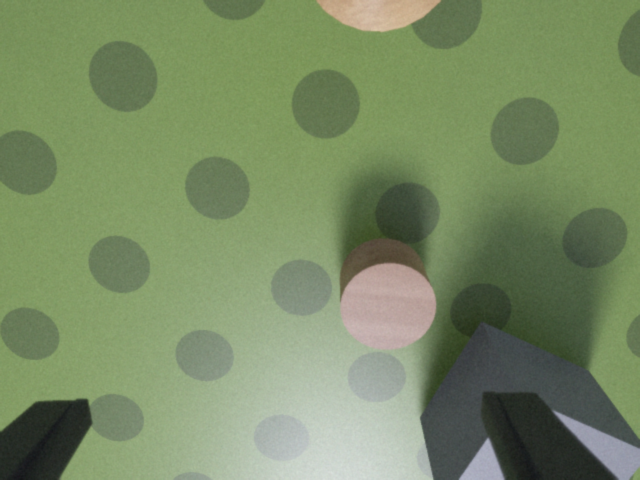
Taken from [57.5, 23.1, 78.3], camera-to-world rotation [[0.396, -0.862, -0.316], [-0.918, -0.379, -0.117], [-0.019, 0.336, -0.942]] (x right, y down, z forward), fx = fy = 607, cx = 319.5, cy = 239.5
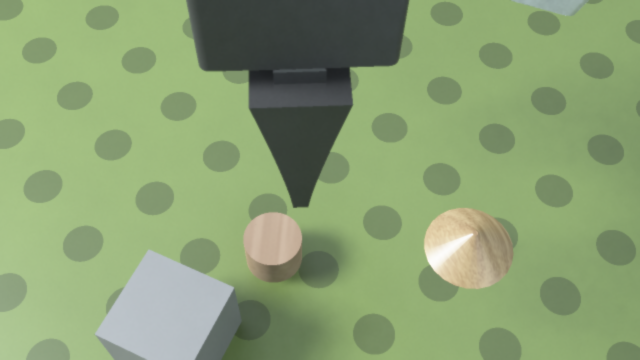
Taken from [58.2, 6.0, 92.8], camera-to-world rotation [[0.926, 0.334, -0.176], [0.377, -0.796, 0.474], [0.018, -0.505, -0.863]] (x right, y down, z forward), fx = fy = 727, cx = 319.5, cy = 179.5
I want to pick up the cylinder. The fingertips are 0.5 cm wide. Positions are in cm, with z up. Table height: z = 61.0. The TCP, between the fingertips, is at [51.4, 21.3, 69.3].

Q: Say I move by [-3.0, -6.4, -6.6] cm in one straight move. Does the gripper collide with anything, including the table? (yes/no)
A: yes

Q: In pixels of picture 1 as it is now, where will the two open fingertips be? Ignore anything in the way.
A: [345, 428] and [570, 425]

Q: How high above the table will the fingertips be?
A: 1.8 cm
